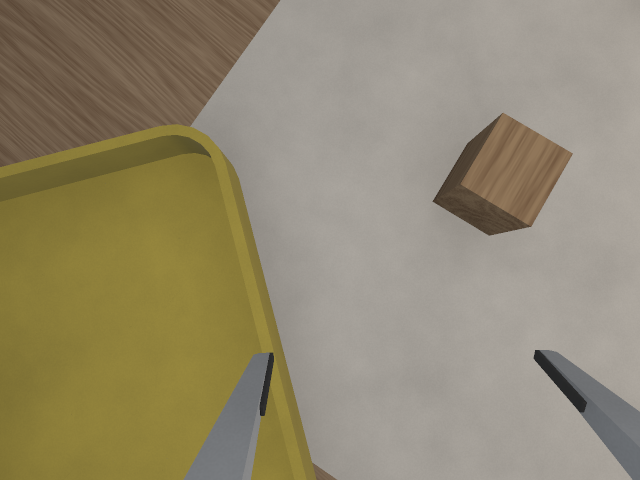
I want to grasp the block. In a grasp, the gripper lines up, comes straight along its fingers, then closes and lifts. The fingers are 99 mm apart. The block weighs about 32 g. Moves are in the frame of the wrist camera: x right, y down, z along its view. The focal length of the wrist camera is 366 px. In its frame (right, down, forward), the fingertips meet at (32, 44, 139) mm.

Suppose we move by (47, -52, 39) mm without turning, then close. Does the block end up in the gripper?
No.
